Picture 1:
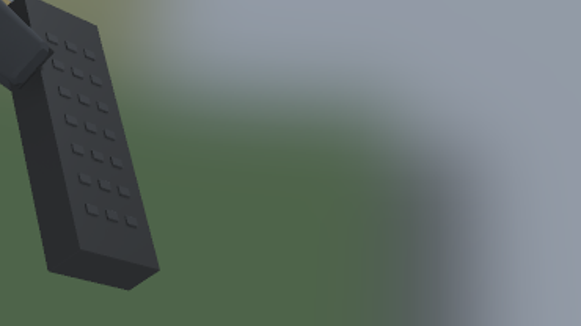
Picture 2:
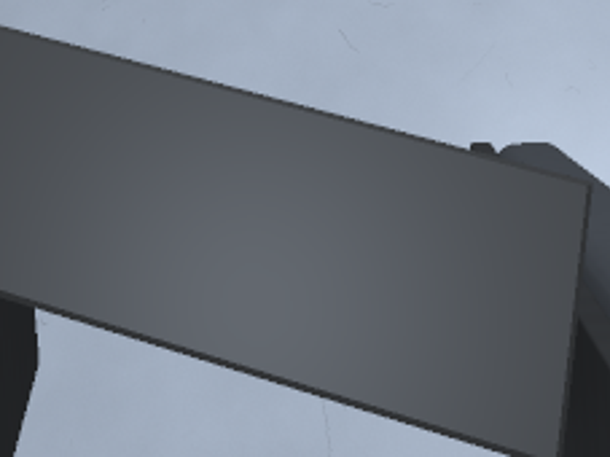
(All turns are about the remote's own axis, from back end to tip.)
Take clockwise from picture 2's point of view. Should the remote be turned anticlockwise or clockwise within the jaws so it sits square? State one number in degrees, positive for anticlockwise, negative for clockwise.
18

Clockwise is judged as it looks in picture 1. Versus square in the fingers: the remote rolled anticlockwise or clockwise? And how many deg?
anticlockwise, 18°

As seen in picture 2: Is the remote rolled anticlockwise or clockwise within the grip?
clockwise

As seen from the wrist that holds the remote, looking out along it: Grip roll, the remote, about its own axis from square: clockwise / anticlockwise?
clockwise
